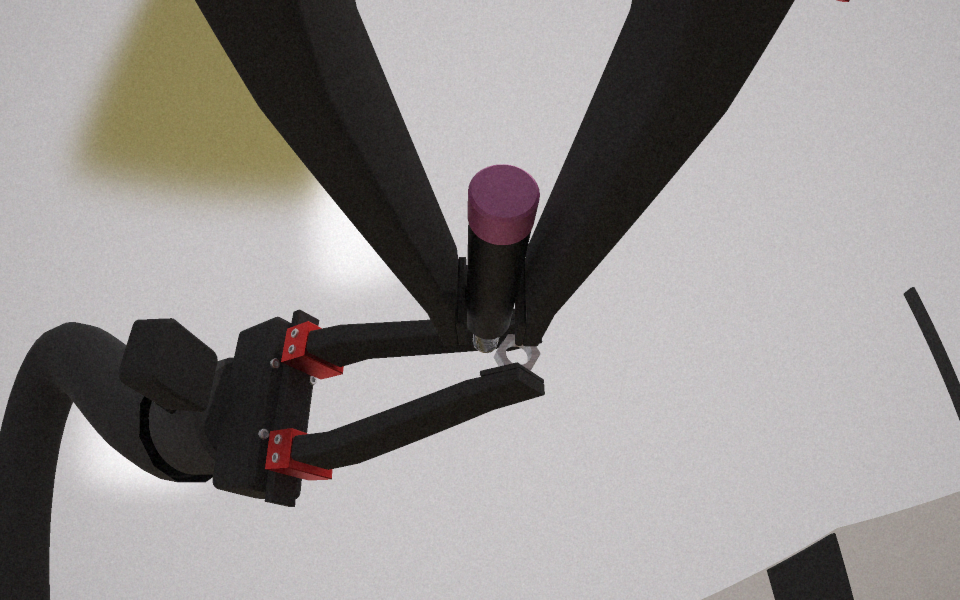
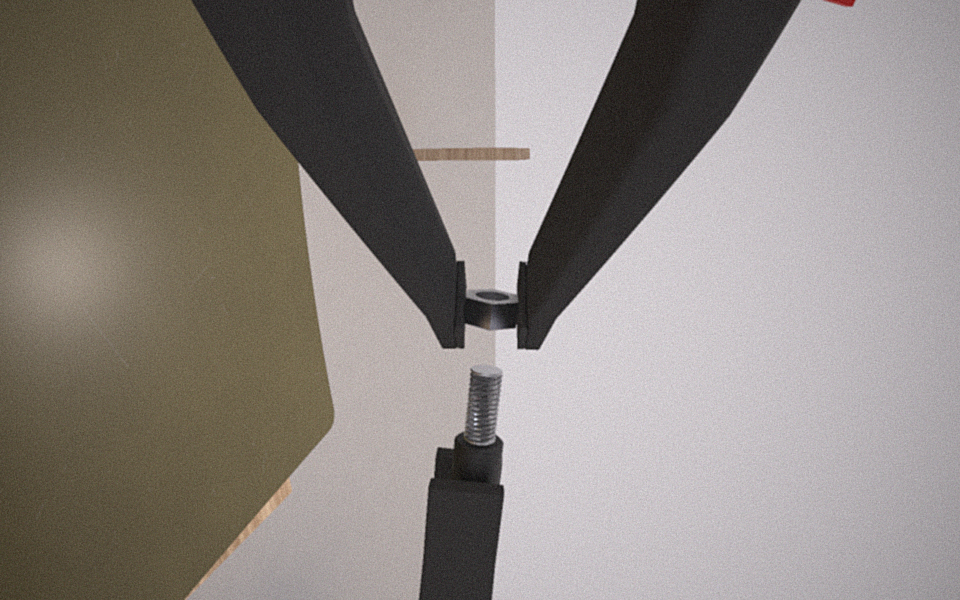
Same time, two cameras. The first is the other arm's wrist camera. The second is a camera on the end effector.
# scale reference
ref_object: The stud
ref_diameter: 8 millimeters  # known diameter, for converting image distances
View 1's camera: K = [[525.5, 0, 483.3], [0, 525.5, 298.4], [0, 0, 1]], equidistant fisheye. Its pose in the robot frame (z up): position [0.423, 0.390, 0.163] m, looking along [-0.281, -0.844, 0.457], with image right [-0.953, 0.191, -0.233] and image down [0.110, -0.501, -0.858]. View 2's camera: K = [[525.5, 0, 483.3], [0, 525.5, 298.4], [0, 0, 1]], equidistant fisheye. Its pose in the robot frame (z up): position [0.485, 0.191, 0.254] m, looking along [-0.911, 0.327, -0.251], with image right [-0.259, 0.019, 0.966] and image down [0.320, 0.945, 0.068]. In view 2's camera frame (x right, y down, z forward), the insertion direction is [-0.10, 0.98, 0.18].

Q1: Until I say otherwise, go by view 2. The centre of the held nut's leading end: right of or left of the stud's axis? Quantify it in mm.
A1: 0.5 mm left
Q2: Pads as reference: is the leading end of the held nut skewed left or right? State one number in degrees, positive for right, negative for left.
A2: -5
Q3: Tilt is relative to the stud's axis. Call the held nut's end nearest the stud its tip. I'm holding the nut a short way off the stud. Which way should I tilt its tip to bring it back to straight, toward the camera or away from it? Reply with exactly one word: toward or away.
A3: toward
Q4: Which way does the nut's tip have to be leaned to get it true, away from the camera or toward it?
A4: Toward
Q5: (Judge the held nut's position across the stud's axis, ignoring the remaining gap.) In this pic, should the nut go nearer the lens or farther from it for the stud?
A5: Nearer
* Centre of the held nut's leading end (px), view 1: x=518, y=352
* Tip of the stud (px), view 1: x=485, y=341
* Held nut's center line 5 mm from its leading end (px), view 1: x=516, y=356
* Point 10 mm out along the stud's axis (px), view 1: x=484, y=351
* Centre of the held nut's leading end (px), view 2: x=489, y=321
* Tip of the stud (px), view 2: x=486, y=369
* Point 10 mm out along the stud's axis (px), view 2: x=491, y=328
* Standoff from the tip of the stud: 8.9 mm
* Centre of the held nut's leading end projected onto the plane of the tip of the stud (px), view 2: x=486, y=355
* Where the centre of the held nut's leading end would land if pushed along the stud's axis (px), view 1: x=521, y=343
